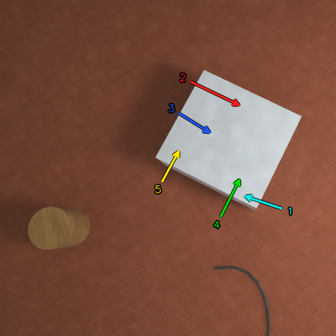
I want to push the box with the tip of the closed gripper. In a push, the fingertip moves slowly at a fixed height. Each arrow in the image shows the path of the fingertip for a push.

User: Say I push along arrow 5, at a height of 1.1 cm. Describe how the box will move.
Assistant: It slides, and turns clockwise by about 15° (seen from above).
